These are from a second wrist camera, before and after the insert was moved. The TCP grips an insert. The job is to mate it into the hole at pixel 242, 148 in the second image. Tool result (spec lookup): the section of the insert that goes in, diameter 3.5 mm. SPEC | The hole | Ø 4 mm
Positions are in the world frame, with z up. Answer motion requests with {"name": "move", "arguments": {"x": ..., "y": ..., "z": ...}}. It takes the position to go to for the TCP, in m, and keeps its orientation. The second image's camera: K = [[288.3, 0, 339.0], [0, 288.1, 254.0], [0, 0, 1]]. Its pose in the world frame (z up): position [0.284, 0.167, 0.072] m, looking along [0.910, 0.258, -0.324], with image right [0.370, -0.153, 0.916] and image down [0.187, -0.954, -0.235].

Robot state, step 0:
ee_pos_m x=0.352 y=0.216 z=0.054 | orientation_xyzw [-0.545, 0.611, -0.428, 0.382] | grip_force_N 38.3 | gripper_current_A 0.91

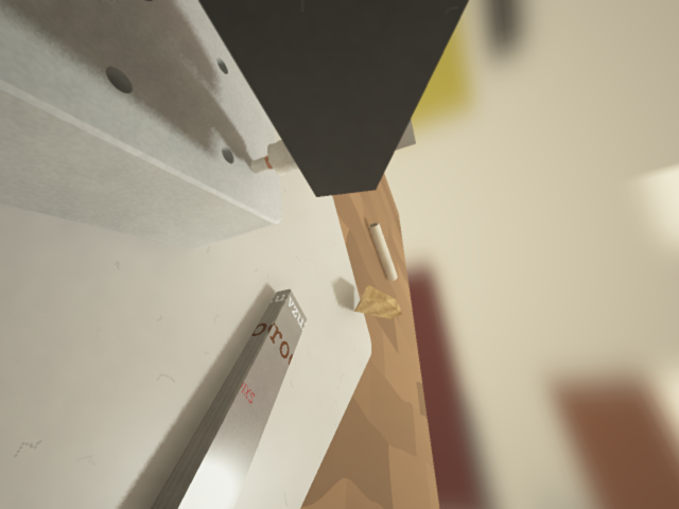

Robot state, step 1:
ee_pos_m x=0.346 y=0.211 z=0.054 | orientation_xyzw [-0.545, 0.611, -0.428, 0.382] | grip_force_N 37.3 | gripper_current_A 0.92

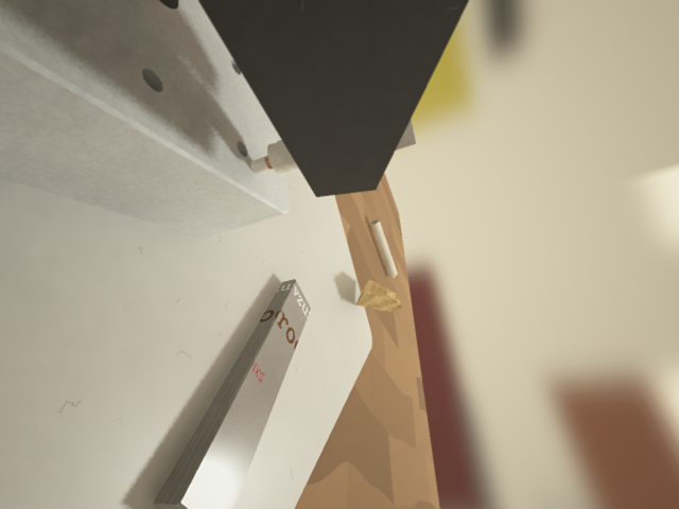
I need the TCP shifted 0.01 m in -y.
{"name": "move", "arguments": {"x": 0.346, "y": 0.201, "z": 0.054}}
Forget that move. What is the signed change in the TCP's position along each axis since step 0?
x=-0.006 y=-0.005 z=0.000
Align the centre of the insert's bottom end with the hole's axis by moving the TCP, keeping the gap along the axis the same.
{"name": "move", "arguments": {"x": 0.342, "y": 0.214, "z": 0.054}}
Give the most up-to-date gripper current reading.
0.92 A
